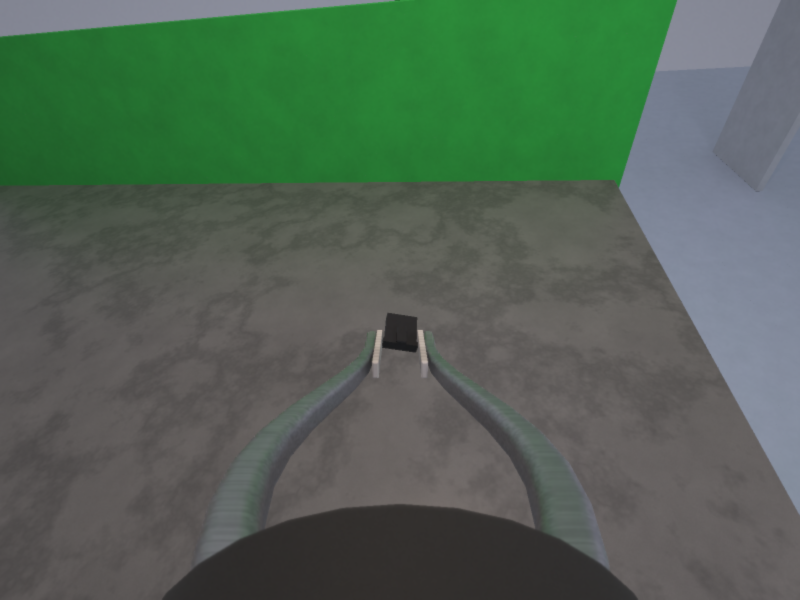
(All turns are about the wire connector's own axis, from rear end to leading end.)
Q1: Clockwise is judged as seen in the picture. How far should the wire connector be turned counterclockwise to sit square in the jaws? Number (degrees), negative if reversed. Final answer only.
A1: 10

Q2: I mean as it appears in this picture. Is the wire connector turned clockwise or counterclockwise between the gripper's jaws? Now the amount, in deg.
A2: 10 degrees clockwise

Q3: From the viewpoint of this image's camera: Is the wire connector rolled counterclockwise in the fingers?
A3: No
